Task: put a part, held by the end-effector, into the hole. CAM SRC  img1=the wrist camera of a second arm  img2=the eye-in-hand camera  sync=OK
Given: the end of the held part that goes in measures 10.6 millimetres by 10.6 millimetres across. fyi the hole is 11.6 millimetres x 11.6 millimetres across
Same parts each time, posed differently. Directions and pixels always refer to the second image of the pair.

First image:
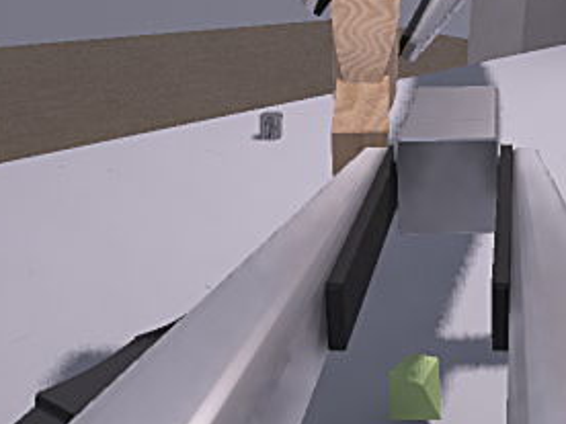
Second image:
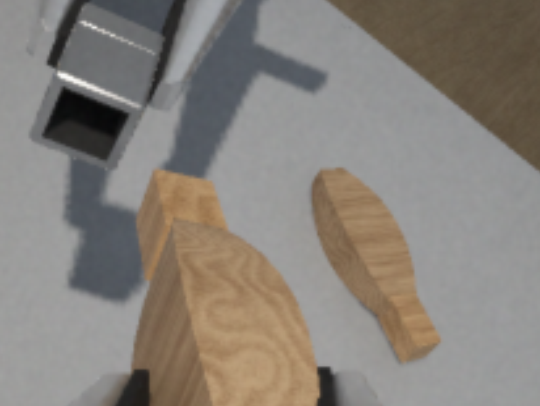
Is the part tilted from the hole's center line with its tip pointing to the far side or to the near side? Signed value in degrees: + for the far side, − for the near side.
14.2
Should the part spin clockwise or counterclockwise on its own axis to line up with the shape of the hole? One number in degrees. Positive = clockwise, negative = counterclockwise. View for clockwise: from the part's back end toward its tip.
4.3
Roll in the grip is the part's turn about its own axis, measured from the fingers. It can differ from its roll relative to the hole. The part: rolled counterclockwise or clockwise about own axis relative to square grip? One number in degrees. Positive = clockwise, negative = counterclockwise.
23.3
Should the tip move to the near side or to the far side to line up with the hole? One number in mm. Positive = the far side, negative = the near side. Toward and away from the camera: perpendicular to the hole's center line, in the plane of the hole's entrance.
-9.3
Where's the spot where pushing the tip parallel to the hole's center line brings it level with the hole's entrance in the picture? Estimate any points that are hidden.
(175, 190)
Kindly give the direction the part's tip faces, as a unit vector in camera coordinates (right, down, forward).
[-0.26, -0.46, 0.85]

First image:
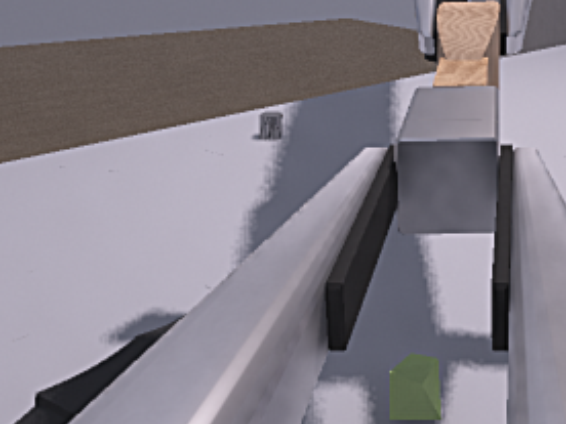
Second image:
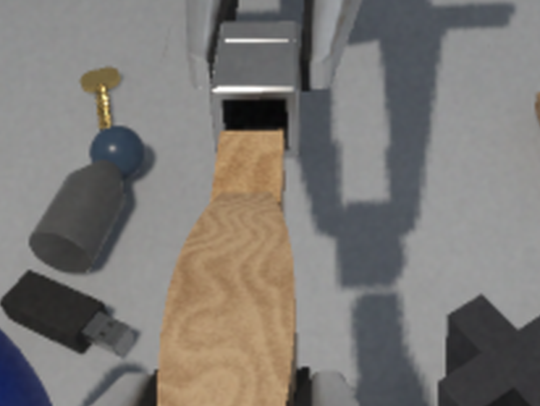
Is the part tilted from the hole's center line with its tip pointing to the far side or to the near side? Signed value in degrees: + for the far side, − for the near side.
0.0
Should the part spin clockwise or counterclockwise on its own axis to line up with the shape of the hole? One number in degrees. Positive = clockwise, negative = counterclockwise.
0.0
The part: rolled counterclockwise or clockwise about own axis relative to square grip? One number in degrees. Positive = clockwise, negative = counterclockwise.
0.0
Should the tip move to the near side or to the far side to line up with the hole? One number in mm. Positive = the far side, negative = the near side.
0.0
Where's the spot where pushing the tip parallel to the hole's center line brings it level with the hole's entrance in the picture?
(255, 125)
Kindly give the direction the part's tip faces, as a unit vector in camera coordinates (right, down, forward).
[0.00, -0.62, 0.78]

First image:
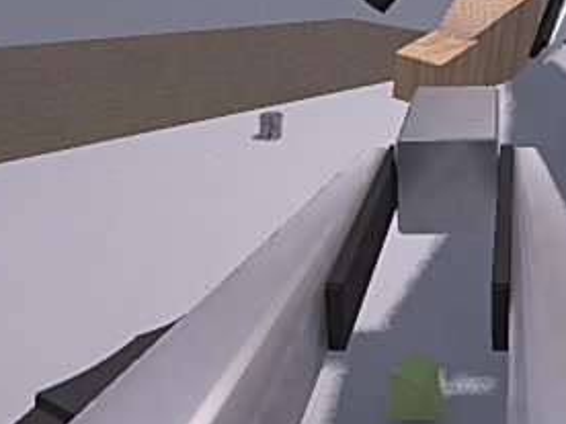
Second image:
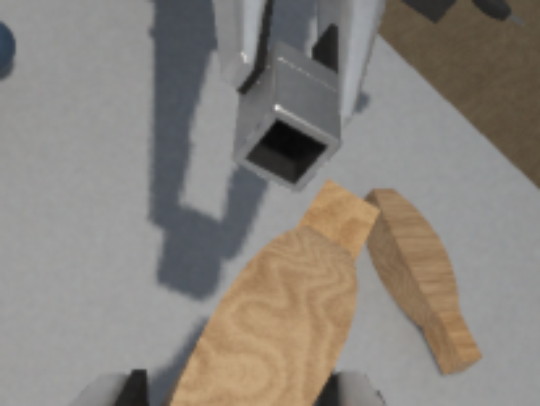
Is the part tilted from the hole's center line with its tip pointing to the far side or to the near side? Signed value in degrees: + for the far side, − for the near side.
13.7
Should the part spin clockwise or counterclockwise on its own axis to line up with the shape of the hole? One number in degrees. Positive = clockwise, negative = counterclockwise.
9.3
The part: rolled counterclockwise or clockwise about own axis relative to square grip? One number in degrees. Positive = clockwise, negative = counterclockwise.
27.9
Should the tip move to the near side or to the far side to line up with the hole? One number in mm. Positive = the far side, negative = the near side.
-2.4
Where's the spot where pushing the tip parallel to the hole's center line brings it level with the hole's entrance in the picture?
(338, 162)
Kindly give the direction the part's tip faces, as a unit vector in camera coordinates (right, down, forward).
[0.29, -0.40, 0.87]

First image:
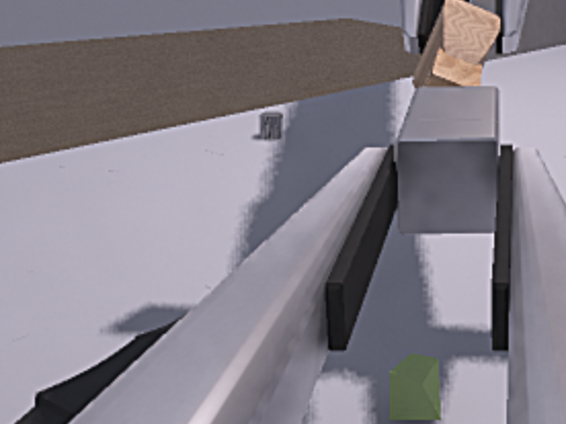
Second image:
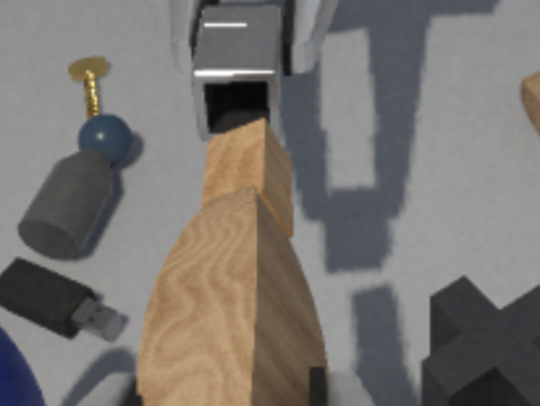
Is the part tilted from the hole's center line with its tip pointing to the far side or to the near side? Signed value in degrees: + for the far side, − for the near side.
-0.6
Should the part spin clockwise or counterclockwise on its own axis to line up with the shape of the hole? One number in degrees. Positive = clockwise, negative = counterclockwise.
23.7
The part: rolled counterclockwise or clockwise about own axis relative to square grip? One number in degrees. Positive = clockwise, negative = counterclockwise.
-23.7
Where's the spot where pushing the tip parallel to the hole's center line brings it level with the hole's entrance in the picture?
(253, 109)
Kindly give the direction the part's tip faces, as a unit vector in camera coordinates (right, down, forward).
[-0.02, -0.64, 0.77]

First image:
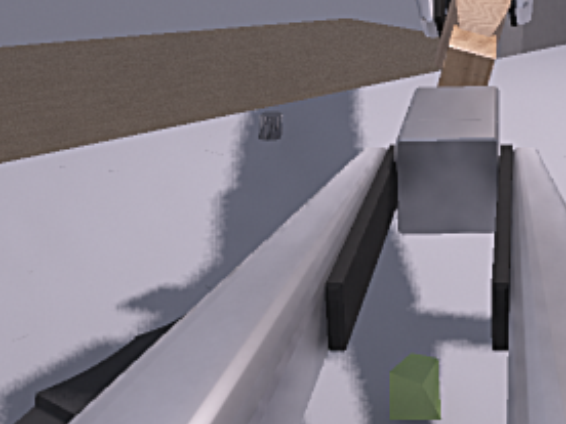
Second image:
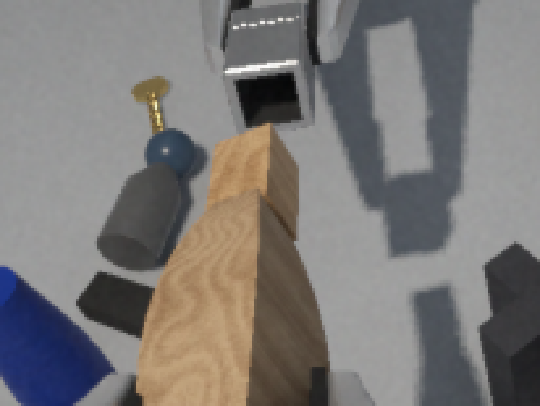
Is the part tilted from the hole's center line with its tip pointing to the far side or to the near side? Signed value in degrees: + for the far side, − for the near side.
0.0
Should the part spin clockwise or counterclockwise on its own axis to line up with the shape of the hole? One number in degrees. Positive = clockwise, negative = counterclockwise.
16.3
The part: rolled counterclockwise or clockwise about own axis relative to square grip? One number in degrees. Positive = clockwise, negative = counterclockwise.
-24.8
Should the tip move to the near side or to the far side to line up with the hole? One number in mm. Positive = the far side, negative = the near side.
3.0
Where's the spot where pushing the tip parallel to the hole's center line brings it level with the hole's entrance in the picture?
(262, 87)
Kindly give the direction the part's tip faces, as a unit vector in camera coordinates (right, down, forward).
[0.00, -0.62, 0.78]
